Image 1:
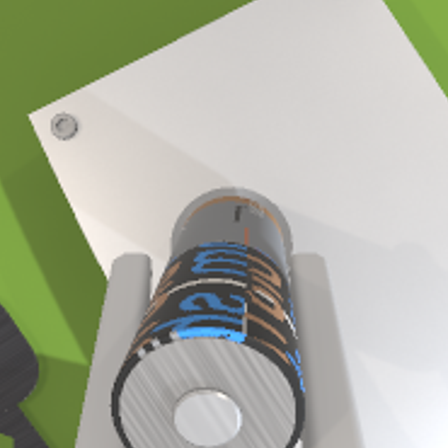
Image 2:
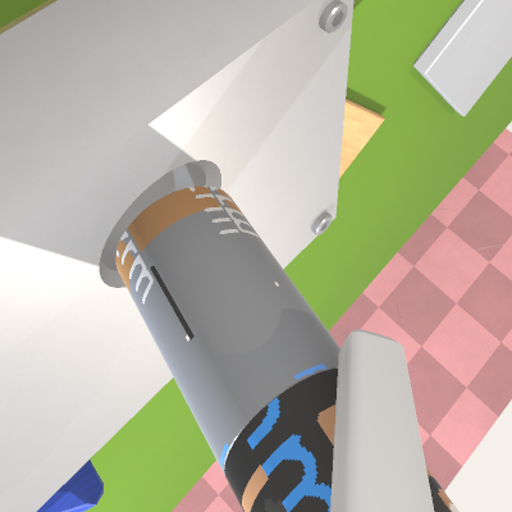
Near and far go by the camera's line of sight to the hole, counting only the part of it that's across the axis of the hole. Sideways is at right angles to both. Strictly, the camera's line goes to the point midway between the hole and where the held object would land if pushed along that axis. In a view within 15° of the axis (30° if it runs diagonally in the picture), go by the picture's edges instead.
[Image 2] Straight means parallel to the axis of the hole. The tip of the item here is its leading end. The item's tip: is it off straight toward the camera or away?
Away, by 14°.

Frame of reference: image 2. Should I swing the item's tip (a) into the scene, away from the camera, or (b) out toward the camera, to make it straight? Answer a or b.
b

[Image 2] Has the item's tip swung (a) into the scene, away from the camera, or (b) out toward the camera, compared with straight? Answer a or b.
a

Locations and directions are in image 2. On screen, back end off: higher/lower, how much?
Lower, 11°

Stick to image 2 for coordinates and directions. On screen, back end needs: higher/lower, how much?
Higher, 11°
